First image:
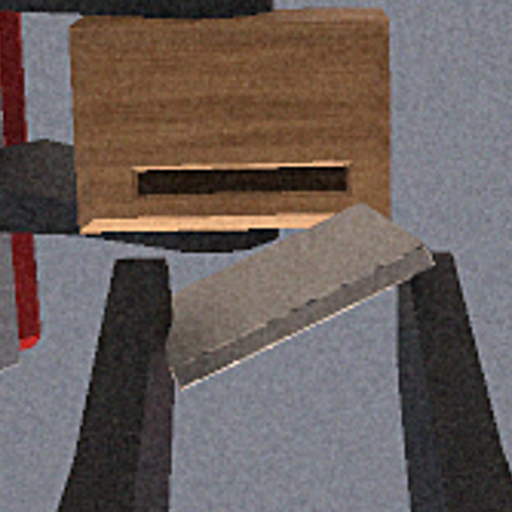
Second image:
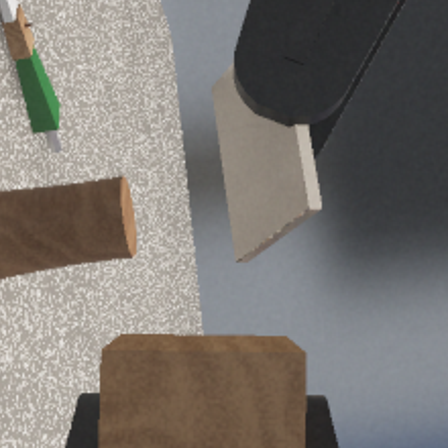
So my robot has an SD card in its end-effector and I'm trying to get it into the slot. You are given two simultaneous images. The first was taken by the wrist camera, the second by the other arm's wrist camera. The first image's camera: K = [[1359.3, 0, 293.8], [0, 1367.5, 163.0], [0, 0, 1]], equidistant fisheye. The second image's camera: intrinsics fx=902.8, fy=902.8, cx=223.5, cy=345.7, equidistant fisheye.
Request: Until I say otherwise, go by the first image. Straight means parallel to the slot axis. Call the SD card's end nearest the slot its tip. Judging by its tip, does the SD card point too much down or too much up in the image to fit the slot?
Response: down
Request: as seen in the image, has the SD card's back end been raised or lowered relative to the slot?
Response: it's been raised.
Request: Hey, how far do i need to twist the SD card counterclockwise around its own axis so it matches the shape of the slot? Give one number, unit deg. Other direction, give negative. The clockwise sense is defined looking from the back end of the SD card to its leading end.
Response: -23
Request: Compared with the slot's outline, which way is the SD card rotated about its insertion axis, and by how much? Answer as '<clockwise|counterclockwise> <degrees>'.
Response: counterclockwise 23
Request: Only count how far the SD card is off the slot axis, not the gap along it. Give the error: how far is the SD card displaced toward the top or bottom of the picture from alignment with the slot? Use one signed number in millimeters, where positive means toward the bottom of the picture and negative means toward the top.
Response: +4.5 mm
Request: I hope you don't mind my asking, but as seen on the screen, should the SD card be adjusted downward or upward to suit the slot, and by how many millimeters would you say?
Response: Upward, 4.5 mm
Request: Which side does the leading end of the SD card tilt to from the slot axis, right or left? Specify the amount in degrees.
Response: left, 6°
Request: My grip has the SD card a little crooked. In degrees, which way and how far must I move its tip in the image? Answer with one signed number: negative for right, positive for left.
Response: -6°
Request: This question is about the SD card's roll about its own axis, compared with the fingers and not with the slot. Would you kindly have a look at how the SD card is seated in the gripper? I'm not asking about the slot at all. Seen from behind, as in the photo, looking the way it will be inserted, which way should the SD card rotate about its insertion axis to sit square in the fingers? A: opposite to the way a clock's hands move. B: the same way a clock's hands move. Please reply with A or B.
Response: B
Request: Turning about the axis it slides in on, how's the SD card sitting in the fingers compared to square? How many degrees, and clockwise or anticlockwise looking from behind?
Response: 24 degrees anticlockwise
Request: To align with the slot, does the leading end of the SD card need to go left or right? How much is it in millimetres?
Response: left, 2.8 mm
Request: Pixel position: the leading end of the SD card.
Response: (265, 259)
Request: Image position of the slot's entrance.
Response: (242, 181)
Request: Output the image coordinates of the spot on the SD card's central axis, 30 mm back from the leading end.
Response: (300, 313)
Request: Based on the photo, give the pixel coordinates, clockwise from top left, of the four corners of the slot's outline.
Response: (136, 171), (347, 166), (347, 191), (138, 196)
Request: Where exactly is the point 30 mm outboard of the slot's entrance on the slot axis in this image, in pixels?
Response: (235, 254)
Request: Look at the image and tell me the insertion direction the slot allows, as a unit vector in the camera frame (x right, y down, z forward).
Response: [-0.01, -0.22, 0.98]
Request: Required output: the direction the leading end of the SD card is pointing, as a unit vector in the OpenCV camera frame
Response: [-0.12, -0.08, 0.99]
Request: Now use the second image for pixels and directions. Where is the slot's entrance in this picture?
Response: (245, 348)
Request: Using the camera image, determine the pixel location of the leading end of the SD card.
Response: (276, 238)
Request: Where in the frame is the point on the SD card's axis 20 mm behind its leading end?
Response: (257, 117)
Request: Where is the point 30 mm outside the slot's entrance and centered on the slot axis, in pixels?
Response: (246, 147)
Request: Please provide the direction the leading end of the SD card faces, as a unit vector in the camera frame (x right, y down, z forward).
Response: [0.13, 0.97, -0.20]
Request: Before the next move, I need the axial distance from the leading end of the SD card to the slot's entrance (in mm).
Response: 16.8 mm
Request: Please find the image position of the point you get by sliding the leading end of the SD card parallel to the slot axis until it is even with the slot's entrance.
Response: (275, 350)
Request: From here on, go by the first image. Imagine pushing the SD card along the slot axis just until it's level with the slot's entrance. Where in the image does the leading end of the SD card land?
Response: (266, 218)
